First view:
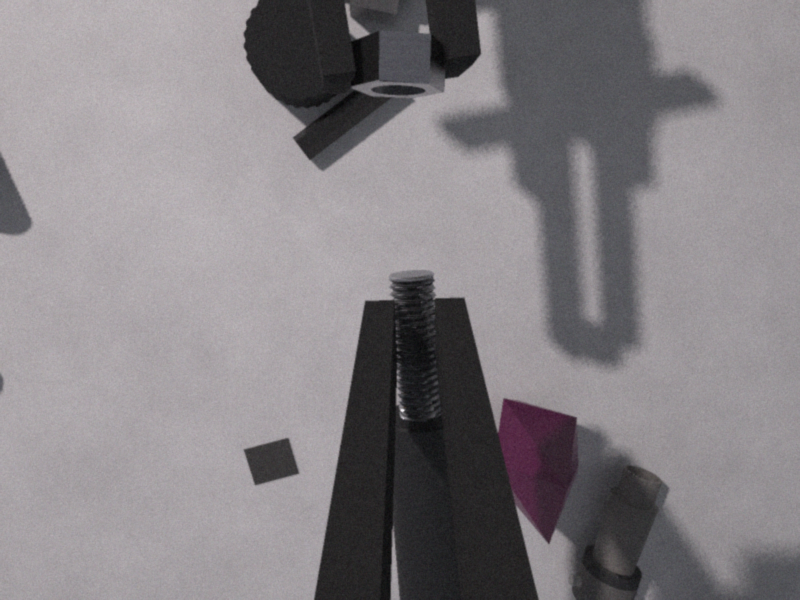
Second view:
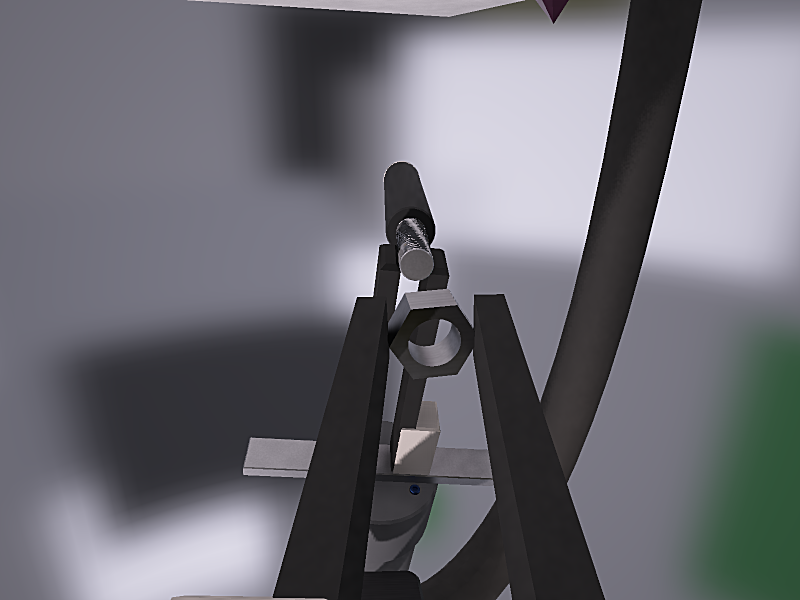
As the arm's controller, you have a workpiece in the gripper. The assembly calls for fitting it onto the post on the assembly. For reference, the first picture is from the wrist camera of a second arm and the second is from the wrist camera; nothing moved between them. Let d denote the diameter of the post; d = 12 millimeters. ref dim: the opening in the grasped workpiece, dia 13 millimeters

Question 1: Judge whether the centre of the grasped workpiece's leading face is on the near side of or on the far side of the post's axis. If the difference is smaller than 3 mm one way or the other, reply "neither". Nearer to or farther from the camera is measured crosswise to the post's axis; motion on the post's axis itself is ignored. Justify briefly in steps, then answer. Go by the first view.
The first view: leading end at x=398, y=90, post at x=411, y=273
The second view: leading end at x=427, y=324, post at x=416, y=265
Let g be the gap along the axis, d the offset away from the first view's camera, and s the offset to the right in the first view
s ≈ 0.0 mm
In the first view it looks 43.1 mm out along the axis: 0.99 g + 0.16 d = 43.1
In the second view it looks 15.5 mm out along the axis: 0.36 g - 0.9 d + 0.26 s = 15.5
Solving: g = 43.5 mm, d = 0.2 mm
=> neither
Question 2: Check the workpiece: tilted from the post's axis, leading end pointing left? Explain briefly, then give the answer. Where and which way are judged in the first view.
Leading end at x=398, y=90
10 mm back along its center line: x=399, y=44
If it were straight, that would be at x=395, y=44
The difference has a component of 4.2 px right
At about 4.32 px/mm, that's 4.2 / 4.32 = 1.0 mm
Its tail end leans asin(1.0 / 10) = 6° that way, so its leading end points left
=> Yes
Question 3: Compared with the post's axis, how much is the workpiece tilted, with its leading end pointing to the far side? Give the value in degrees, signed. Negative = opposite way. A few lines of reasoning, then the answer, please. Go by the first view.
If it were straight, the workpiece would be seen about 99° from end-on
It's seen about 100° from end-on
Its tail end leans 100 - 99 = 1° to the far side, so its leading end points to the near side
=> -1
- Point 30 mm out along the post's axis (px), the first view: x=402, y=150
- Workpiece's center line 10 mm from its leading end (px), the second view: x=434, y=342
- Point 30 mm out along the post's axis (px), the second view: x=423, y=302
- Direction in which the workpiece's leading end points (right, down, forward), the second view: [-0.12, -0.40, 0.91]
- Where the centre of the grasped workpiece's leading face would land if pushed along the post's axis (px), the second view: x=416, y=264
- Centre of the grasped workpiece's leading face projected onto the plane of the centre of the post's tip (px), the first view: x=411, y=273
